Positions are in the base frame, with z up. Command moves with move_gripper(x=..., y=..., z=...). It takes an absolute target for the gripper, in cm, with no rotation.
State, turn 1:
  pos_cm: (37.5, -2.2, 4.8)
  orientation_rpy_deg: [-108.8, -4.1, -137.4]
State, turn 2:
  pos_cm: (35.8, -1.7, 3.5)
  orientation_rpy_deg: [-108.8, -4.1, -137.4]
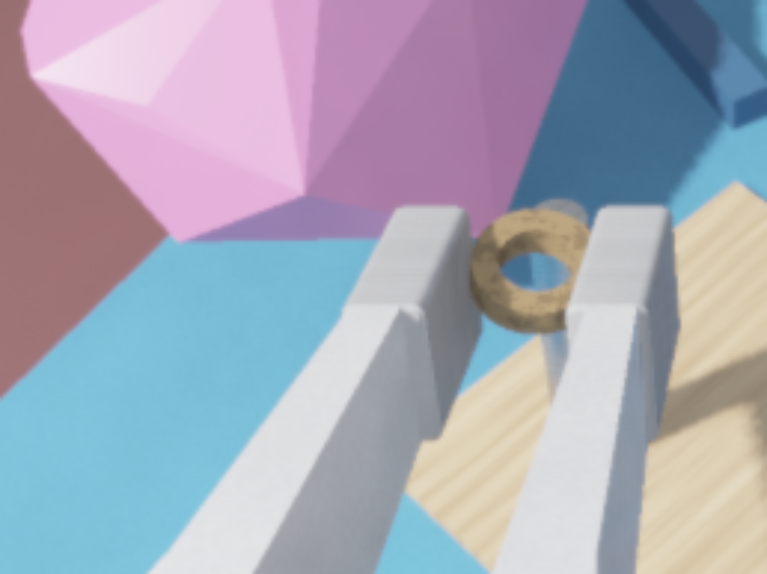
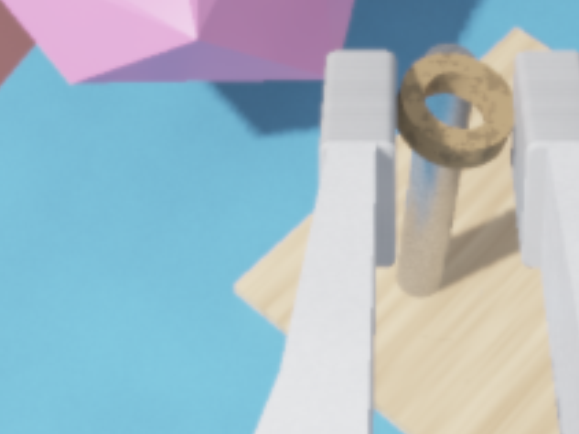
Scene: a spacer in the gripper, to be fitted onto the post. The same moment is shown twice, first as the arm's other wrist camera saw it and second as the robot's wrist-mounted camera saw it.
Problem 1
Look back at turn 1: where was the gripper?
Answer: (37.5, -2.2, 4.8)
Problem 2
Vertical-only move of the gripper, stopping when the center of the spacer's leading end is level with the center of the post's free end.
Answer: move_gripper(x=35.8, y=-1.7, z=3.2)
